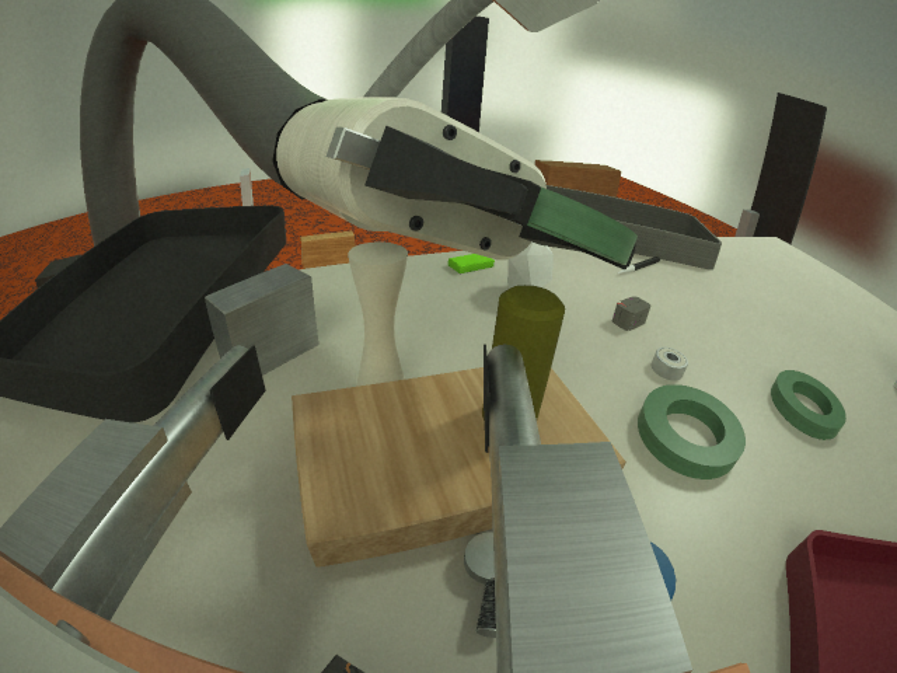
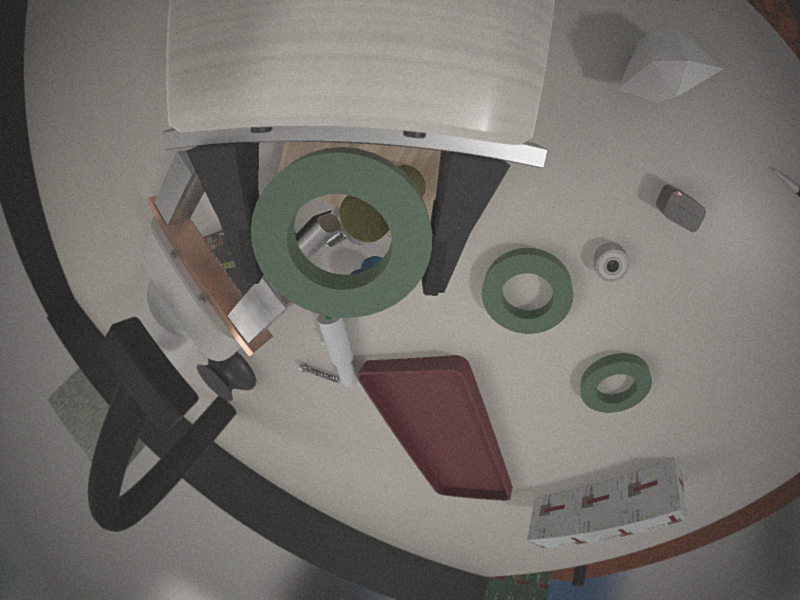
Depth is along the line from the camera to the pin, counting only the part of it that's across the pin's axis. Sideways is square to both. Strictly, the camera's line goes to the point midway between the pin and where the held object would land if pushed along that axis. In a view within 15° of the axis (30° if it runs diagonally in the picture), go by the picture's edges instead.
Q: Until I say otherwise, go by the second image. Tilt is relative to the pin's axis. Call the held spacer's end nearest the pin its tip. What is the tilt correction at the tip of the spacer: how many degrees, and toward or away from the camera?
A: 17° toward the camera
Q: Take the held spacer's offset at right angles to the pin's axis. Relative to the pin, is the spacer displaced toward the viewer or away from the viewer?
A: Toward the viewer
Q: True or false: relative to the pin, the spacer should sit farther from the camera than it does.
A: True
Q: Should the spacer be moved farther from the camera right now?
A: Yes
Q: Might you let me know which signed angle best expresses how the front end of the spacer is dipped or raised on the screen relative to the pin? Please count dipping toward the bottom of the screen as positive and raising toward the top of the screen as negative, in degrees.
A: -14°
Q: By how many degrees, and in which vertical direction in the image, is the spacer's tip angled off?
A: 14° up
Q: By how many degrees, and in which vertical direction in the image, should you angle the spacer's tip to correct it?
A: 14° down
